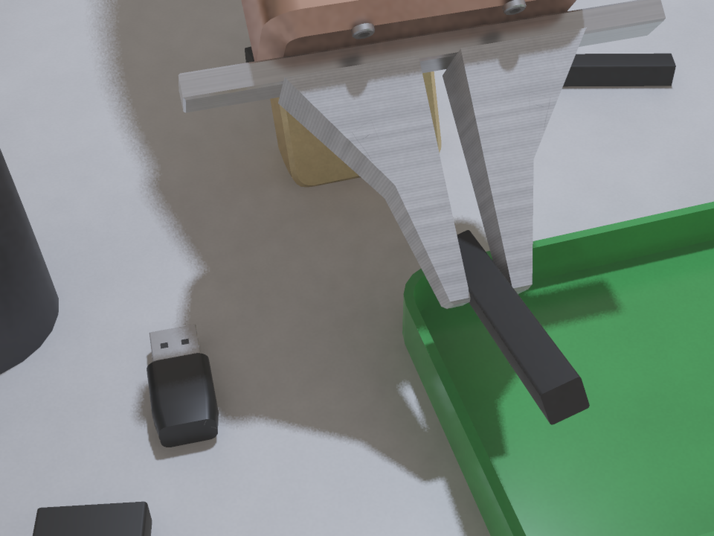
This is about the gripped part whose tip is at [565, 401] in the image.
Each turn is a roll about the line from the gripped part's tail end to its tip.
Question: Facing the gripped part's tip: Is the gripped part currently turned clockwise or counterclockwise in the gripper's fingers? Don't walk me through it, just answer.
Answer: Counterclockwise

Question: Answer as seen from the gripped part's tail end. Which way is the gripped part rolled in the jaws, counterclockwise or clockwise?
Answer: Clockwise

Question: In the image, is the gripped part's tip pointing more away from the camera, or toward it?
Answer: Toward

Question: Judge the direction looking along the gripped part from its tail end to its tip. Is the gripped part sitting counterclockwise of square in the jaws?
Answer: No
